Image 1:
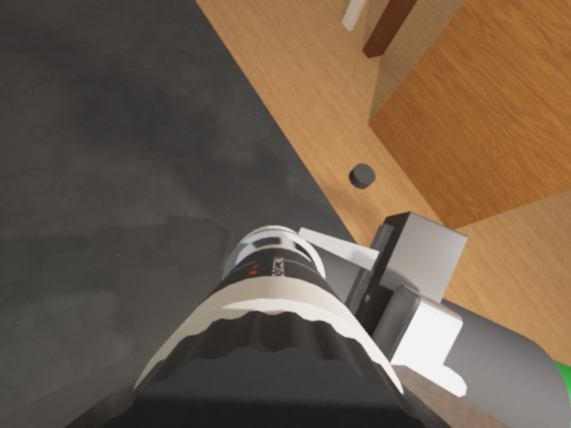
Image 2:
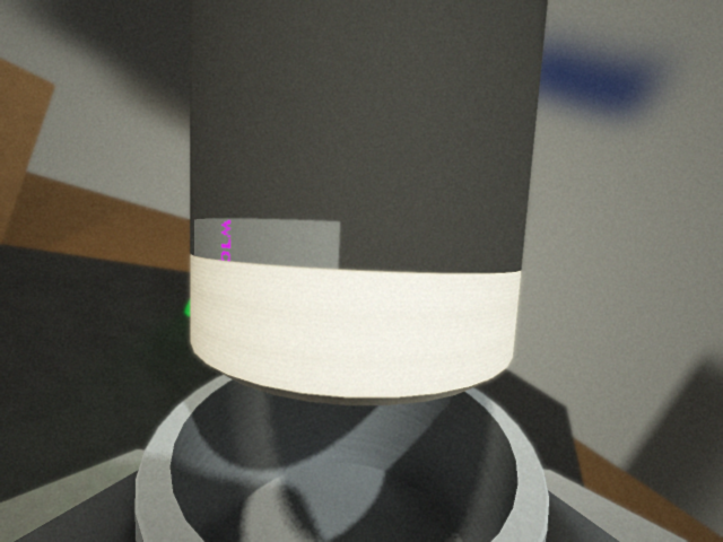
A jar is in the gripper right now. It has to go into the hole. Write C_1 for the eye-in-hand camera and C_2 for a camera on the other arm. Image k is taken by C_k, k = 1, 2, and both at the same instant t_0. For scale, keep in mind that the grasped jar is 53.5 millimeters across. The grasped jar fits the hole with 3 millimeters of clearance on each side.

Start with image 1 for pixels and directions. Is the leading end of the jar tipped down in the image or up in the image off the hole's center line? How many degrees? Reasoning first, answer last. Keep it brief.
Leading end at [275, 290]
50 mm back along its center line: [273, 329]
If it were straight, that would be at [278, 329]
The difference has a component of 0.1 px up in the image
At about 2.69 px/mm, that's 0.1 / 2.69 = 0.0 mm
Its tail end leans asin(0.0 / 50) = 0° that way
So: 0°
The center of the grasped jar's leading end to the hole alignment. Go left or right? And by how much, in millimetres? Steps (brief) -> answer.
Leading end at [275, 290], hole at [274, 282]
Gap along the axis ≈ 16.5 mm
Pushed straight in, it lands at [275, 282]
Its miss has a component of 0.7 px right
Scale that way ≈ 1.53 px/mm
Offset = 0.7 / 1.53 = 0.5 mm
So: left, 0.5 mm
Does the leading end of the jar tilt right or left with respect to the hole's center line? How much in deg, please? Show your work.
Leading end at [275, 290]
50 mm back along its center line: [273, 329]
If it were straight, that would be at [278, 329]
The difference has a component of 4.8 px left
At about 2.67 px/mm, that's 4.8 / 2.67 = 1.8 mm
Its tail end leans asin(1.8 / 50) = 2° that way, so its leading end points right
So: right, 2°
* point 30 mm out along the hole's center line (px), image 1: [275, 297]
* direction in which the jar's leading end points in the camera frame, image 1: [-0.03, 0.02, 1.00]
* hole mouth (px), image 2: [349, 414]
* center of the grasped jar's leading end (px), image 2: [353, 335]
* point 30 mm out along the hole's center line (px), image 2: [358, 263]
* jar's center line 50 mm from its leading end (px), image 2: [367, 54]
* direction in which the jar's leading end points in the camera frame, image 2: [-0.05, 0.99, 0.09]
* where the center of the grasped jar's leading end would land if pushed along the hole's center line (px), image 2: [348, 416]
